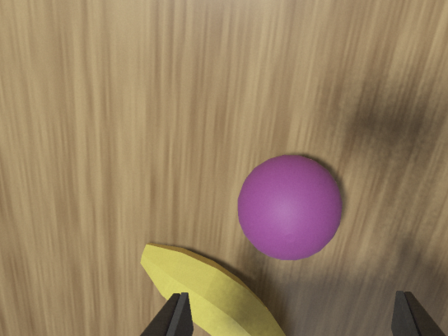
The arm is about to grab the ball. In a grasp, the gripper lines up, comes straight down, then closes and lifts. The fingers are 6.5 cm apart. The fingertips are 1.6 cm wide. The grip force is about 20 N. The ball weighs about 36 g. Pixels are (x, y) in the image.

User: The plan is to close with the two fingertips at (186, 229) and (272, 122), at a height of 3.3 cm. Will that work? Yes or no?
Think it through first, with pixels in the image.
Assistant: Way in: clear.
Between the pads: nothing. They close 0.2 cm to the side of it.
Answer: No
